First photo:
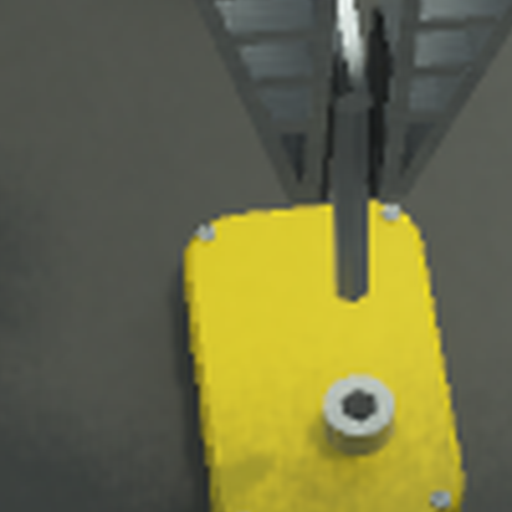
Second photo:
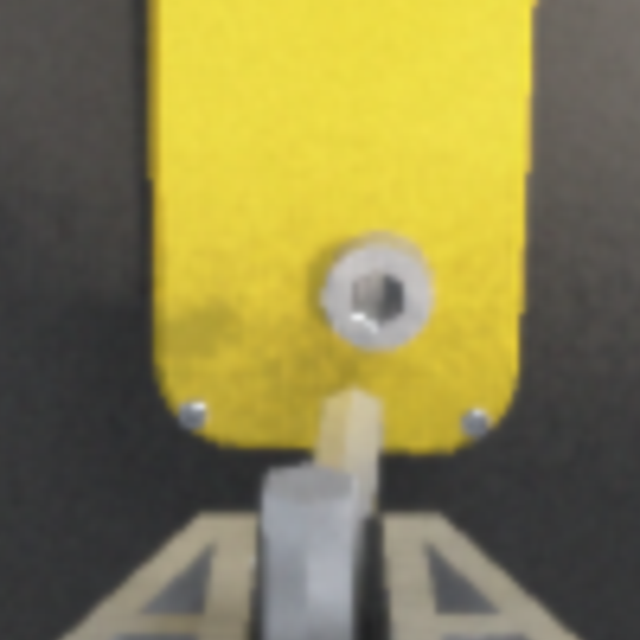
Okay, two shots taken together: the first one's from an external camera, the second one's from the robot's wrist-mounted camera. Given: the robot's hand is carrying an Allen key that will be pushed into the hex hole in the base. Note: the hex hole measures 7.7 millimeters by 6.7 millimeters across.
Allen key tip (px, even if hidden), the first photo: [351, 288]
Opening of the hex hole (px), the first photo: [358, 405]
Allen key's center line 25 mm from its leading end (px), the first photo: [350, 215]
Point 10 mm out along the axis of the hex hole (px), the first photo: [358, 377]
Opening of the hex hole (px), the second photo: [377, 298]
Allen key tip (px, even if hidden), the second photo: [352, 415]
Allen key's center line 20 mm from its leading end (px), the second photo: [343, 495]
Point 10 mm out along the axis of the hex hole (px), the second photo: [375, 321]
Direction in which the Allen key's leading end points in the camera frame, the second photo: [0.07, -0.38, 0.92]
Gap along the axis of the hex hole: 42 mm
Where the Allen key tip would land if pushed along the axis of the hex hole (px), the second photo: [366, 304]
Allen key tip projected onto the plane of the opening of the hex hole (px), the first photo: [351, 409]
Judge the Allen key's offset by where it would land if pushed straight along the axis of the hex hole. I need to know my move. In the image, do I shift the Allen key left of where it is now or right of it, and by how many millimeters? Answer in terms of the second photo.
Right of it, 1 mm
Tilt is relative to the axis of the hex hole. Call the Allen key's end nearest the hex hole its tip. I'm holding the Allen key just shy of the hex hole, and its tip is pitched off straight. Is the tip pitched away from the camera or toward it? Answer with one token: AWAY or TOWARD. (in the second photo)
TOWARD
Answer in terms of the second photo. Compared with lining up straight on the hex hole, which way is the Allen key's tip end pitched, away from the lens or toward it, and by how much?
Toward the lens, 2.9°
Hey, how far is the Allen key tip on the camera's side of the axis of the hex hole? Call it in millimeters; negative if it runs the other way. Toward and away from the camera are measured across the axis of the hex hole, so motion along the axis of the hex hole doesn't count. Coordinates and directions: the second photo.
-1
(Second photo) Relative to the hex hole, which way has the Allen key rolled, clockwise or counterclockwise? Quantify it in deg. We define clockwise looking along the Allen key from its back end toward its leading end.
Unclear from this view: somewhere between 20.0° clockwise and 9.0° counterclockwise. A closer look or another angle would help.
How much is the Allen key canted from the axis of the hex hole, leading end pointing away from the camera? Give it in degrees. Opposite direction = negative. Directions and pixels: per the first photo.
2.9
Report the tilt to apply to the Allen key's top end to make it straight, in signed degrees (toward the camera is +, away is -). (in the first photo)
-2.9°
